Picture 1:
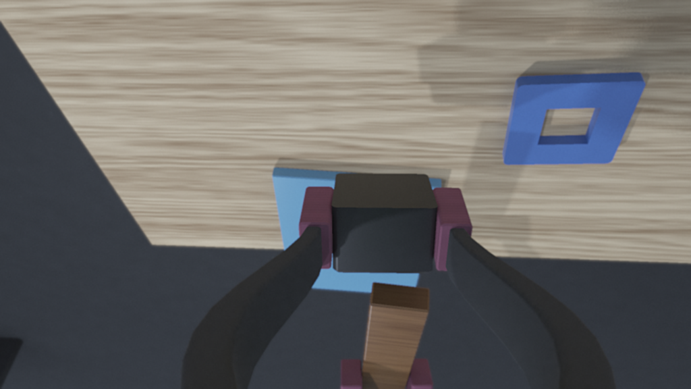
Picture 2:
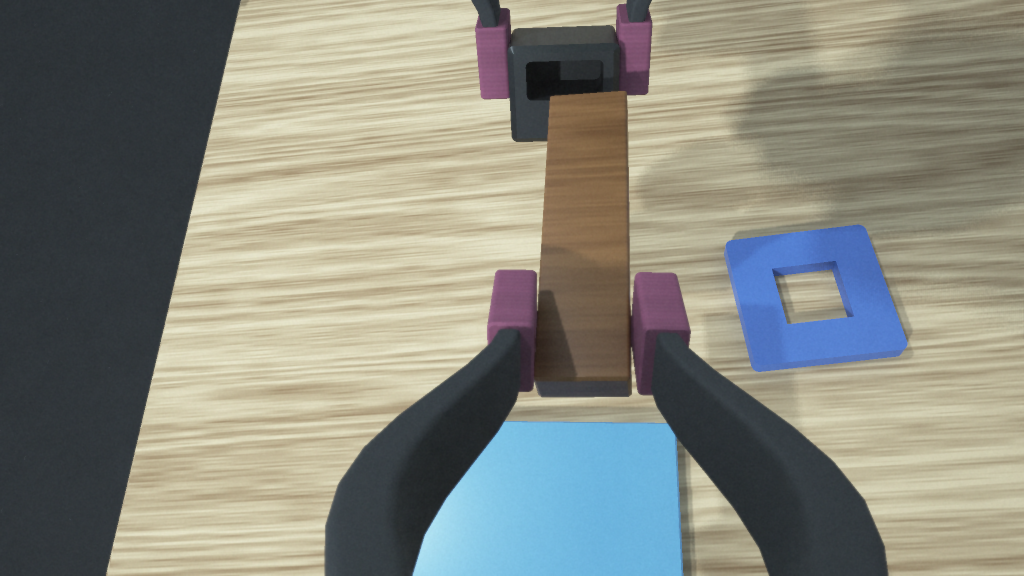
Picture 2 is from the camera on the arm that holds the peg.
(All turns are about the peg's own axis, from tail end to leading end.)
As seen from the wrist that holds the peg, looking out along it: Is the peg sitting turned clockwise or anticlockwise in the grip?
anticlockwise

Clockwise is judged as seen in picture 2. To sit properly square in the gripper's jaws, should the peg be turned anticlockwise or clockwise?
clockwise

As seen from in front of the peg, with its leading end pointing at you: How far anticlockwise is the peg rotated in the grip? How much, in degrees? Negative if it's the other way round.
-7

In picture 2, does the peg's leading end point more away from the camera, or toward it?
away

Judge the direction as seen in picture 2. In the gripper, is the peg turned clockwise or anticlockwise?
anticlockwise
